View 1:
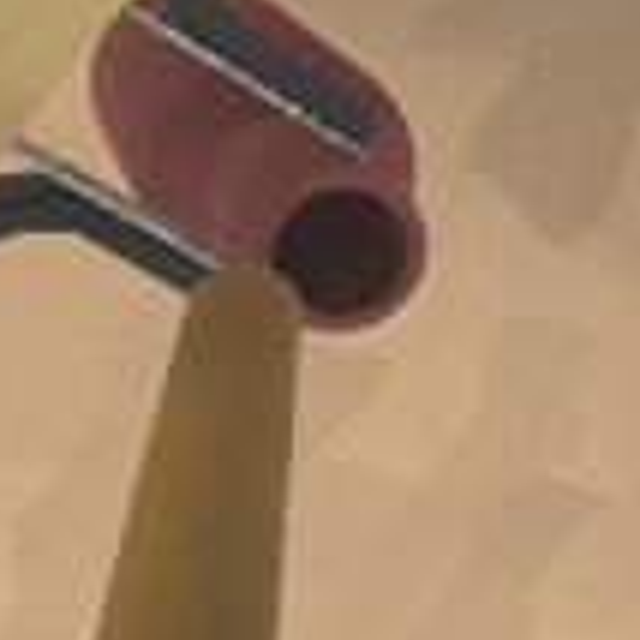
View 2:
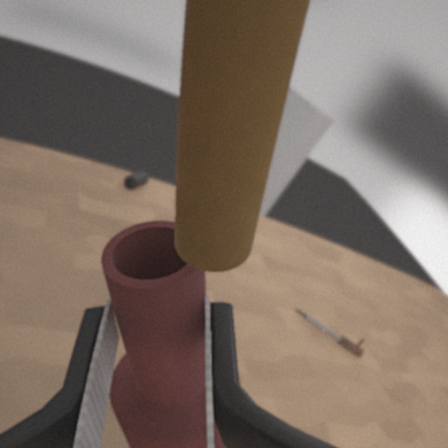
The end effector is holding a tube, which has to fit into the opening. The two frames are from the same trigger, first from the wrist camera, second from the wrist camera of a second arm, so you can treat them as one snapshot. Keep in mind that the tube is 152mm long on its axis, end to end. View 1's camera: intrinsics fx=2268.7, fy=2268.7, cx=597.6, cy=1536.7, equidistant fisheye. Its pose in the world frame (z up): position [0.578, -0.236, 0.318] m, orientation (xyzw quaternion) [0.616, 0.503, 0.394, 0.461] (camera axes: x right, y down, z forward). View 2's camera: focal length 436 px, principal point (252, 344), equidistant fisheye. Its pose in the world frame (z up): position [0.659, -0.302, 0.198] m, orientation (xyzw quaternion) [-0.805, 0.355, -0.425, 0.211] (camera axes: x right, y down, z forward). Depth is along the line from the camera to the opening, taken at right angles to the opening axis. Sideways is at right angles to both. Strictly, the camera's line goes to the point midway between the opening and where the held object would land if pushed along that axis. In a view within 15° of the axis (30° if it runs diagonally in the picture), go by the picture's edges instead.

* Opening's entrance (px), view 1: (341, 252)
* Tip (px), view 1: (243, 318)
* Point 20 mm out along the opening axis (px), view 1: (385, 306)
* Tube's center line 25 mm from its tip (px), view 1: (229, 393)
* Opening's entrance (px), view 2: (152, 251)
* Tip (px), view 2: (213, 241)
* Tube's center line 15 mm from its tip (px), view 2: (225, 146)
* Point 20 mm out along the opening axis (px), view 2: (137, 124)
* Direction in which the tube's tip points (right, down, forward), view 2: [-0.15, 0.48, 0.87]
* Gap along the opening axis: 0.54 cm
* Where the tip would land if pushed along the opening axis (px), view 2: (214, 272)
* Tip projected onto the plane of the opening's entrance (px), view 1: (235, 303)
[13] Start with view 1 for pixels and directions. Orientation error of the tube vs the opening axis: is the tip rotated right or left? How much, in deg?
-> 7.8 degrees right
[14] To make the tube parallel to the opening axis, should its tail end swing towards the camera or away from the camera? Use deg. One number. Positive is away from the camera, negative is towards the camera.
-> +6.6
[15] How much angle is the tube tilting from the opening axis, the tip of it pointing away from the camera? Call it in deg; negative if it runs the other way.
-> +6.6
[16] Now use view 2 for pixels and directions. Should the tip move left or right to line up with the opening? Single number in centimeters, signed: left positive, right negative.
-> +0.84
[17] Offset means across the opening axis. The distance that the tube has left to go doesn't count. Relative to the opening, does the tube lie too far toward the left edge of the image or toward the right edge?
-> It lies too far toward the right edge.
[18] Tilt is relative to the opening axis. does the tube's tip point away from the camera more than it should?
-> yes
